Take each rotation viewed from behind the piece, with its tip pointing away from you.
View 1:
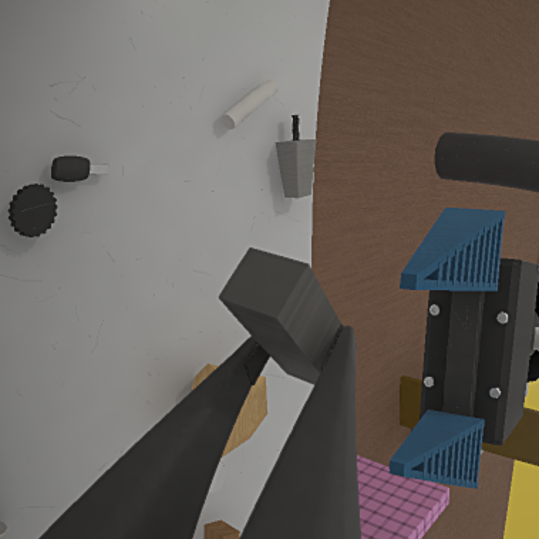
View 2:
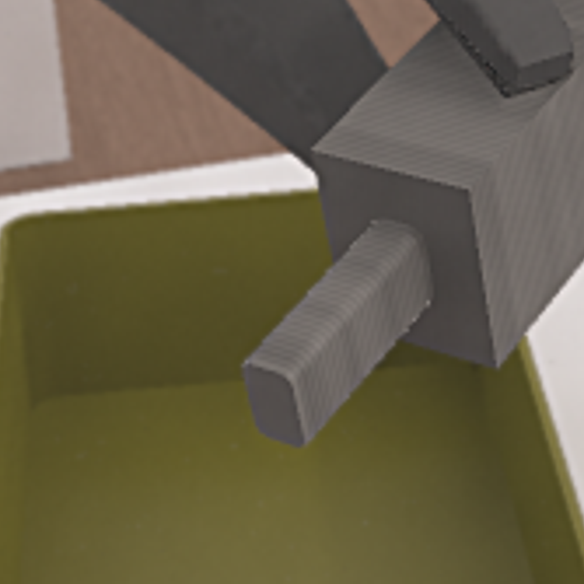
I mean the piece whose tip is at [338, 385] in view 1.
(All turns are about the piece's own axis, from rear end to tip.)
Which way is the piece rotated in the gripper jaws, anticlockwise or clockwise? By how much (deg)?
19 degrees clockwise
